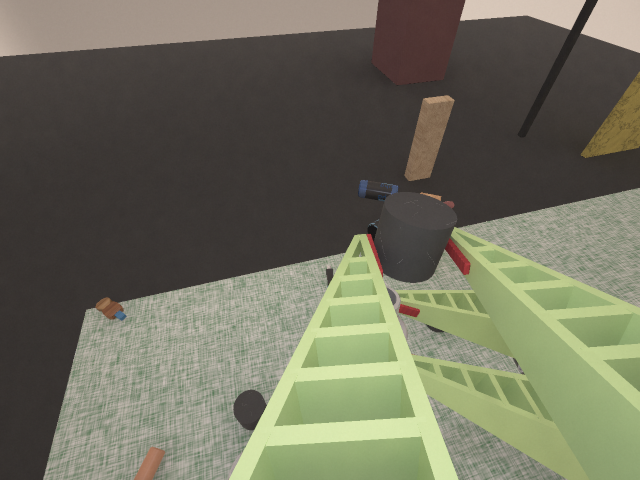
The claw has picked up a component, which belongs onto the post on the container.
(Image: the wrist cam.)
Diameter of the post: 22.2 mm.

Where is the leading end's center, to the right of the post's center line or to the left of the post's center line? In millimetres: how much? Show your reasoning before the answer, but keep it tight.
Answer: Leading end at [402, 260], post at [377, 295]
Gap along the axis ≈ 22.2 mm
Pushed straight on, it lands at [393, 300]
Its miss has a component of 17.2 px right
Scale that way ≈ 2.18 px/mm
Offset = 17.2 / 2.18 = 7.9 mm
=> 7.9 mm right

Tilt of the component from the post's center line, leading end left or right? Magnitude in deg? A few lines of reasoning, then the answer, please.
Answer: Leading end at [402, 260]
20 mm back along its center line: [415, 222]
If it were straight, that would be at [410, 218]
The difference has a component of 5.1 px right
At about 2.61 px/mm, that's 5.1 / 2.61 = 2.0 mm
Its back end leans asin(2.0 / 20) = 6° that way, so its leading end points left
=> 6° left

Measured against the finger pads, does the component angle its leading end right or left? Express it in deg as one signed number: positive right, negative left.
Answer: -12

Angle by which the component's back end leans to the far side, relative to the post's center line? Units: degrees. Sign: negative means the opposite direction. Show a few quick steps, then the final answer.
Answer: If it were straight, the component would be seen about 60° from end-on
It's seen about 54° from end-on
Its back end leans 60 - 54 = 6° to the near side, so its leading end points to the far side
=> -6

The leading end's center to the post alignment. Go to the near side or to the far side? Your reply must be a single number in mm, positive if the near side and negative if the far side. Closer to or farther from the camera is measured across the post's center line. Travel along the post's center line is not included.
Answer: -0.9
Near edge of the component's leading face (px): [398, 281]
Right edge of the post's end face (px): [399, 300]
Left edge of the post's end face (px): [355, 290]
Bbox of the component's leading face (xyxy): [370, 241, 434, 283]
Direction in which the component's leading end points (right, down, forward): [-0.11, 0.80, 0.59]
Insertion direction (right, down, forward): [-0.05, 0.88, 0.48]
